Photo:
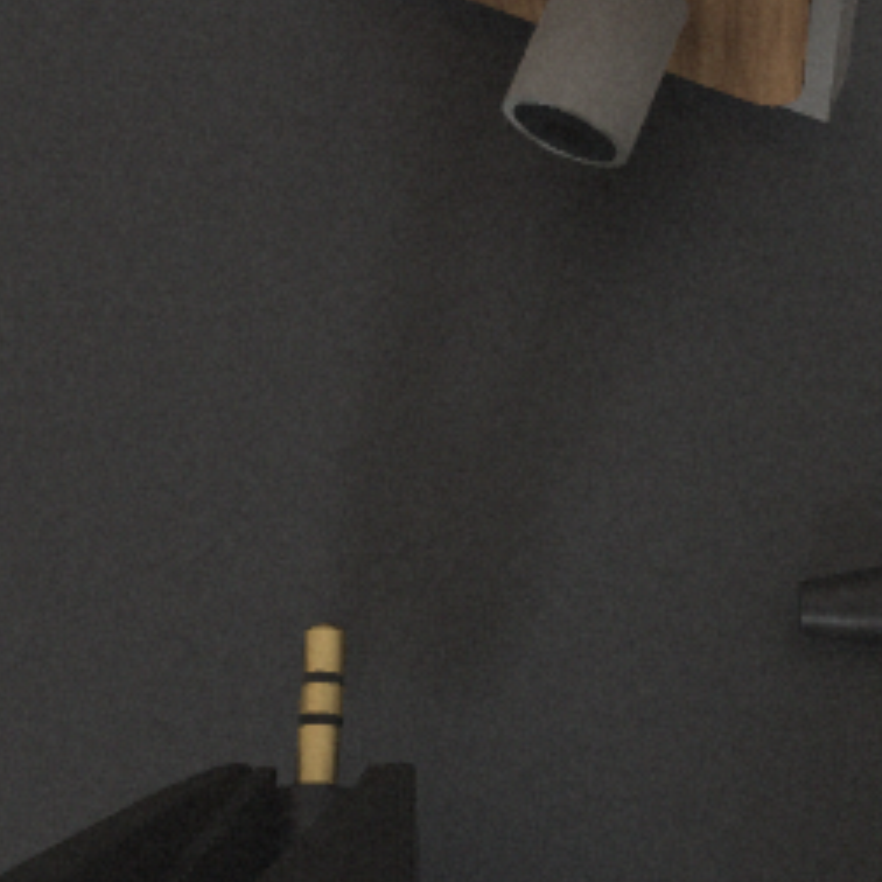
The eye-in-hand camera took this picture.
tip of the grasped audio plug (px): (326, 627)
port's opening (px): (565, 132)
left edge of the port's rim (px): (544, 122)
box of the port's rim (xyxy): [544, 120, 586, 144]
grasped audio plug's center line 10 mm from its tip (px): (319, 744)
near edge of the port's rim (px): (568, 125)
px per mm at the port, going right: 11.4
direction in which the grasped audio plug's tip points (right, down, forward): [-0.02, -0.95, 0.30]
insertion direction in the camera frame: [0.35, -0.92, 0.19]
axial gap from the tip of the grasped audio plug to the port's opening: 48.6 mm
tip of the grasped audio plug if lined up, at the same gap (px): (348, 635)
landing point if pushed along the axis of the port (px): (543, 125)
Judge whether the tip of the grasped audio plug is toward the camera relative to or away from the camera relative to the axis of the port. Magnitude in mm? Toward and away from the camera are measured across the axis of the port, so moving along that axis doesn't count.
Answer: 0.7 mm away
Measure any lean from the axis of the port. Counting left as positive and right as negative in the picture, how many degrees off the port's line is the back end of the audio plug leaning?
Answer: -19°
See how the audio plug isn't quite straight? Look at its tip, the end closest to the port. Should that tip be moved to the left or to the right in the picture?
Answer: Right
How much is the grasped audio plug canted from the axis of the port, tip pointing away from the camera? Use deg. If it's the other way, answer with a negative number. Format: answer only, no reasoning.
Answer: 12
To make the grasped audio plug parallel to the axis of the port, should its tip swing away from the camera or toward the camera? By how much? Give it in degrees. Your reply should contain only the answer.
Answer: 12 deg toward
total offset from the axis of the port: 2.1 mm
